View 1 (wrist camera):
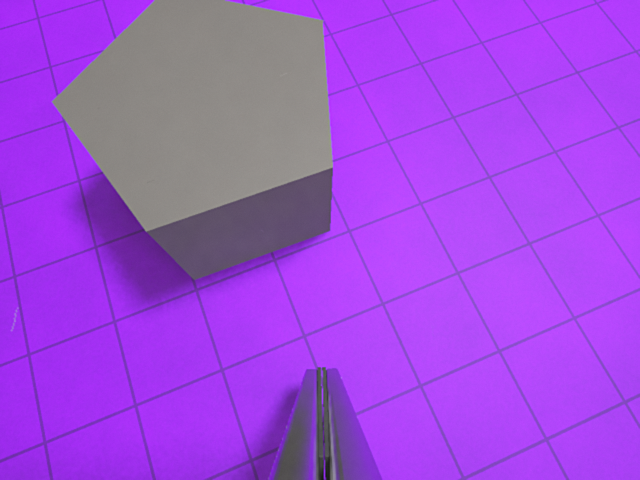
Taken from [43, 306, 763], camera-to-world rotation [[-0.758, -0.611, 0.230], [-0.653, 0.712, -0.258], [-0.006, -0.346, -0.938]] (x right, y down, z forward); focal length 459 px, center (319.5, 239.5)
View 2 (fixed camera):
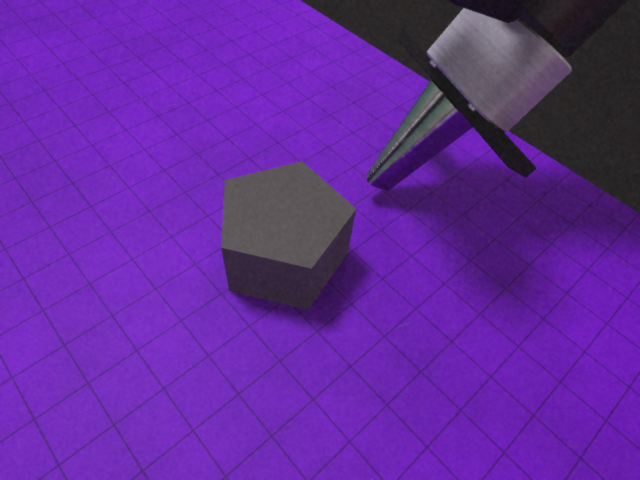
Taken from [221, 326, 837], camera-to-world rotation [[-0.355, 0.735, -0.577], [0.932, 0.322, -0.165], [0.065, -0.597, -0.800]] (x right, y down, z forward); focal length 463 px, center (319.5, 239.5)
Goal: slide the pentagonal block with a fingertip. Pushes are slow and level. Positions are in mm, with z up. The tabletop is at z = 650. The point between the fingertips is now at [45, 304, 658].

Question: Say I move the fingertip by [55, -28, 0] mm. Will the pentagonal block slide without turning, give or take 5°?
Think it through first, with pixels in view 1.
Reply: The push goes from [322, 398] to [231, 166].
In view 1, it goes mostly up.
The center of mass is at [221, 139]. Projected to the push's height, it's at [228, 158].
The push's line passes through the center of mass.
Pushing up, through the center of mass, slides it with almost no turn.
Answer: Yes.

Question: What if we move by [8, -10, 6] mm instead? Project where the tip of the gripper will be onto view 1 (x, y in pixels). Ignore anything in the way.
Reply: [322, 335]
